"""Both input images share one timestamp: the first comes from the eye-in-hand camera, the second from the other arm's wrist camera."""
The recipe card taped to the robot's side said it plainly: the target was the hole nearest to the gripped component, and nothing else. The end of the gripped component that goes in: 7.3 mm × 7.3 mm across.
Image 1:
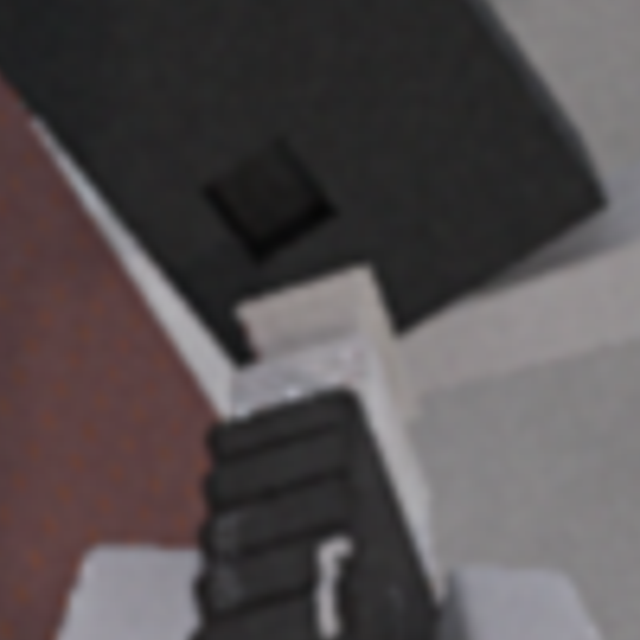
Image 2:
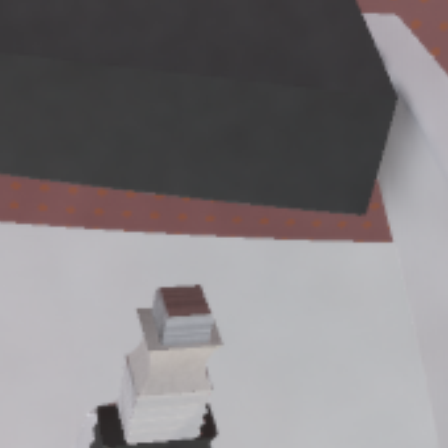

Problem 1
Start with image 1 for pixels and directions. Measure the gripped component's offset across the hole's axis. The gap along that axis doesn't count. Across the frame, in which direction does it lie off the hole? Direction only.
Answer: right

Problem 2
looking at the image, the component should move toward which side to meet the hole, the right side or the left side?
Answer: the left side

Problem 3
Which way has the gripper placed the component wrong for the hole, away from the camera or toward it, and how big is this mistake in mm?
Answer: Toward the camera, 2.9 mm.

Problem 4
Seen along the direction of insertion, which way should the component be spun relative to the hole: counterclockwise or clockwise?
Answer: It should be spun counterclockwise.

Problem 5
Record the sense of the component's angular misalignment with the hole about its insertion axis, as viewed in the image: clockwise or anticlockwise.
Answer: clockwise

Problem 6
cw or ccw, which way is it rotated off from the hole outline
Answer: cw

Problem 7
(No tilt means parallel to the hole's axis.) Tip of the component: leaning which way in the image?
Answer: Right

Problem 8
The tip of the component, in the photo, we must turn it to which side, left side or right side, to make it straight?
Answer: left

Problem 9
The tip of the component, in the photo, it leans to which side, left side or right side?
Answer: right
